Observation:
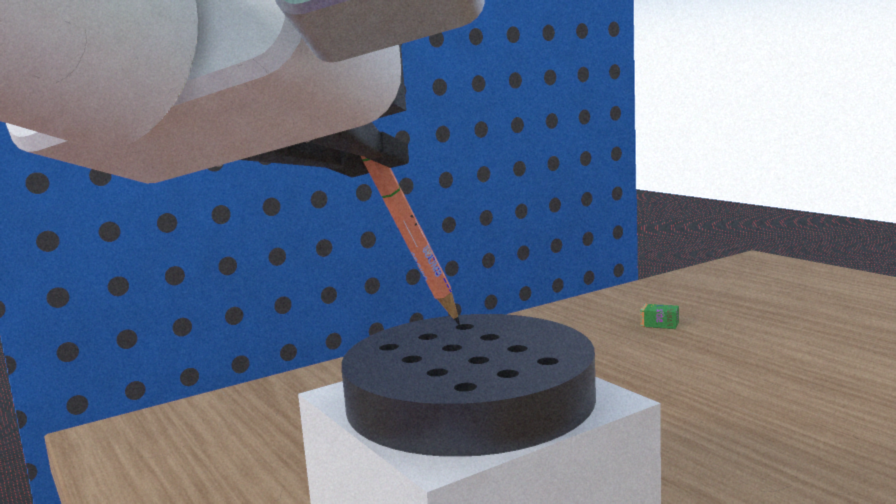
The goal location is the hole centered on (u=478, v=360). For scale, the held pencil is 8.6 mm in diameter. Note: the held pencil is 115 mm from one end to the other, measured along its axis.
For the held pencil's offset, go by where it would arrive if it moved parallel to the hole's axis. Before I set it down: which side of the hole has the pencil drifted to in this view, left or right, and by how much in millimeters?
Left, 7 millimeters

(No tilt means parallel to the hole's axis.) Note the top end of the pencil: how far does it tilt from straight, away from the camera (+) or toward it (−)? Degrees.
-19°

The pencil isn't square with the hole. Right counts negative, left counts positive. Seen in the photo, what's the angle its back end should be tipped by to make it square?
-19°

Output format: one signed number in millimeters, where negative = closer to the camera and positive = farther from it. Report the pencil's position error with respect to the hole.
-7
